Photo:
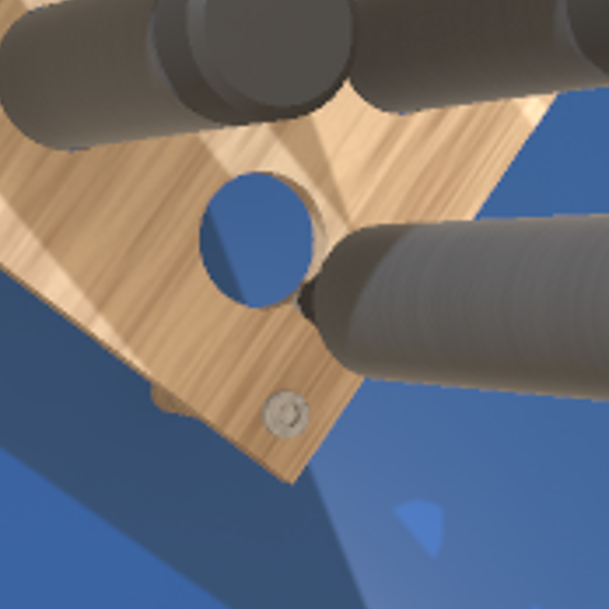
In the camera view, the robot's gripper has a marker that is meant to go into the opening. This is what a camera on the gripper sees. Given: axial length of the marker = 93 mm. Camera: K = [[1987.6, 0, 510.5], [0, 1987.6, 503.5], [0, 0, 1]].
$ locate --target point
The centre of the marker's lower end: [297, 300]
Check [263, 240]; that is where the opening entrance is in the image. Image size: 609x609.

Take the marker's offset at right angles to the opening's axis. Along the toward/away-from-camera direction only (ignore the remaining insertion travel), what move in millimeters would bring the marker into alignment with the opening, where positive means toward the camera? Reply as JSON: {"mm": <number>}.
{"mm": -2.9}

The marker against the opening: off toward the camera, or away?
toward the camera

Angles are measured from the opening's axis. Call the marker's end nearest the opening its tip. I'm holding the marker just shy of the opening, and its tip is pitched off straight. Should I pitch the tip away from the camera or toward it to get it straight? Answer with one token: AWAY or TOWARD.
AWAY

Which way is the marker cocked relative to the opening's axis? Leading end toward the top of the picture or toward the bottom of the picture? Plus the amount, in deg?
1.0 degrees down

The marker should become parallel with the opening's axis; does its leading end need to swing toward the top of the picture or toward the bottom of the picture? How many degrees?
1.0 degrees up
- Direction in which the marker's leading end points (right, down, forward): [-0.52, -0.10, 0.85]
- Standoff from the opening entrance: 16.6 mm
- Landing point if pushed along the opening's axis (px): [237, 296]
